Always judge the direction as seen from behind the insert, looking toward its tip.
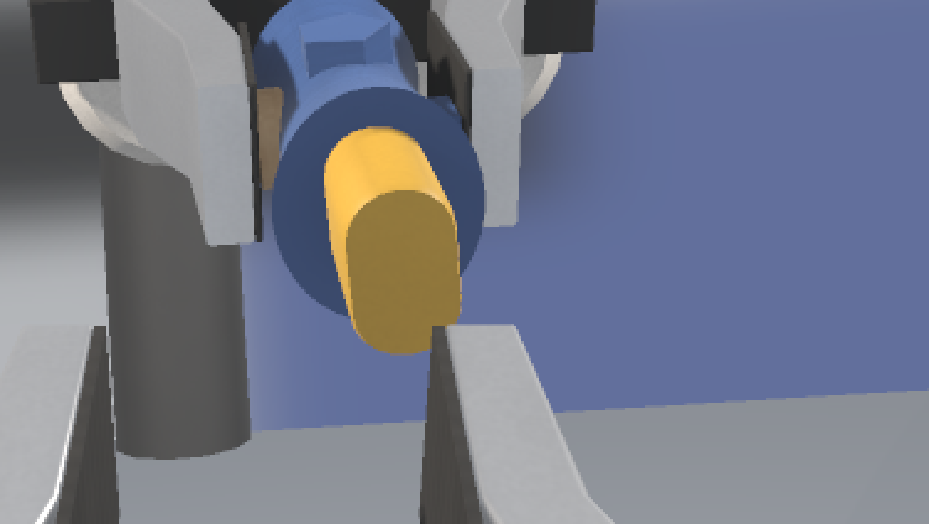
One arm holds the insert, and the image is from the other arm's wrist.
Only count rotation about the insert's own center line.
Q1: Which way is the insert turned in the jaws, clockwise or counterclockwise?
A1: Clockwise
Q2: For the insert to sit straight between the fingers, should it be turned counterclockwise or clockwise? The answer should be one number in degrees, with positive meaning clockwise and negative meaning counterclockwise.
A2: -4.6
